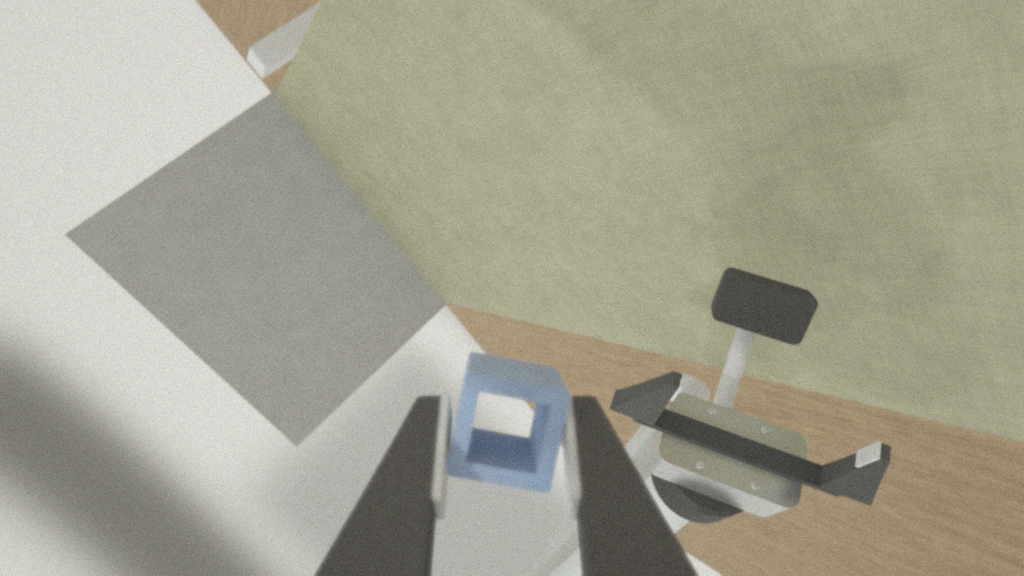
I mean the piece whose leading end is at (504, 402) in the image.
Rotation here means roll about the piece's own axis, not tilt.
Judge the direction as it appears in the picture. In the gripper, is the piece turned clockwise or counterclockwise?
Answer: Clockwise

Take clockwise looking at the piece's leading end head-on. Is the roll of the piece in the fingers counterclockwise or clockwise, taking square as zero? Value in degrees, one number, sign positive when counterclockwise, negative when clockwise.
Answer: 11

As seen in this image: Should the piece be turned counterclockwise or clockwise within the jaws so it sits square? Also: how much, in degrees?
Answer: Counterclockwise, 11°

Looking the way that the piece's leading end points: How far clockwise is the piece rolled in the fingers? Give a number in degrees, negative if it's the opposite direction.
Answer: 11

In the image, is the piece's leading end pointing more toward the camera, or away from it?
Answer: Away
